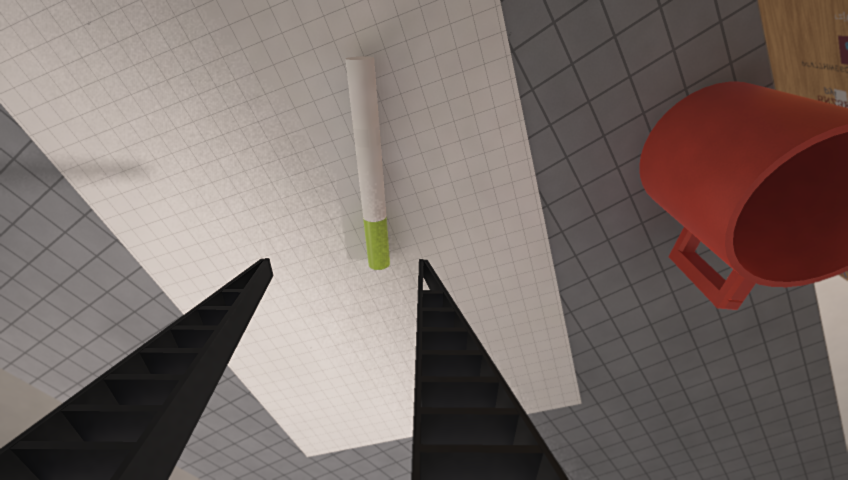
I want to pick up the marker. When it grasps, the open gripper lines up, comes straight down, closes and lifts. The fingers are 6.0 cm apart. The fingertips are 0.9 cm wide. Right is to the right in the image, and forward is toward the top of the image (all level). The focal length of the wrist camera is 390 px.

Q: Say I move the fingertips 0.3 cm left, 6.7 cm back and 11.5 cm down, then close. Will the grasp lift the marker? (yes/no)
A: yes

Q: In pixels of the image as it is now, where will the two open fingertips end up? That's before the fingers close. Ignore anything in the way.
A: (338, 250) and (418, 251)

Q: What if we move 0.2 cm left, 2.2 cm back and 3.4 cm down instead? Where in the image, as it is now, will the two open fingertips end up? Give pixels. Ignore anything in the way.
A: (299, 263) and (416, 264)

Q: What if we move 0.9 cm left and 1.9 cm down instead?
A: (266, 242) and (399, 242)
